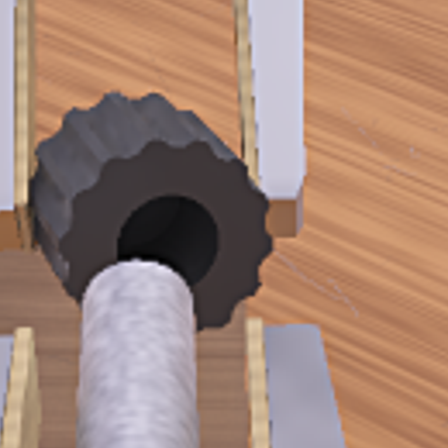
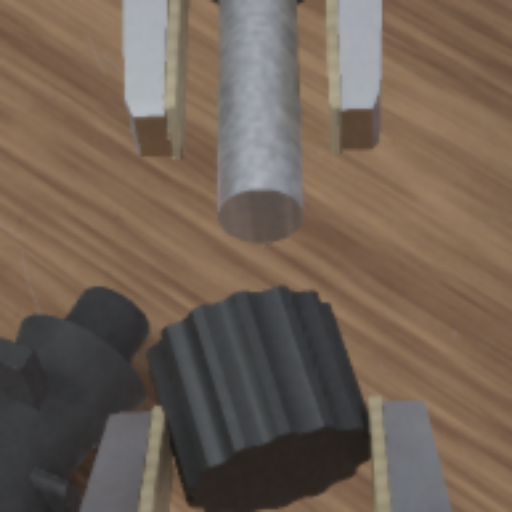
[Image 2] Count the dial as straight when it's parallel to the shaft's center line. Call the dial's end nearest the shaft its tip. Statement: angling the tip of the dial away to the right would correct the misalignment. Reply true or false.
true
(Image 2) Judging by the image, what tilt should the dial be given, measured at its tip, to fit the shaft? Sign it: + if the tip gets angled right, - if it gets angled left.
16°
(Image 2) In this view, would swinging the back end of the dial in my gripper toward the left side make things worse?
No
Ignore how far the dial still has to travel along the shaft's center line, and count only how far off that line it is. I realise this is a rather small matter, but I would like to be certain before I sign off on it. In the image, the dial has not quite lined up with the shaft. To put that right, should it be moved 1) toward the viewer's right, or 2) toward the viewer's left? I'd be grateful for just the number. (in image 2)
1
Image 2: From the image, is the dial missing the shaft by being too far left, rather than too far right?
Yes
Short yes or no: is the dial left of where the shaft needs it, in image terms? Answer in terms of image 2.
Yes
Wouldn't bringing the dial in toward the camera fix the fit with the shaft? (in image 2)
Yes
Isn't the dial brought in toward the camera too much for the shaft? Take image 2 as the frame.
No
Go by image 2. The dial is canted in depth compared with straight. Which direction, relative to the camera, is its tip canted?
Toward the camera
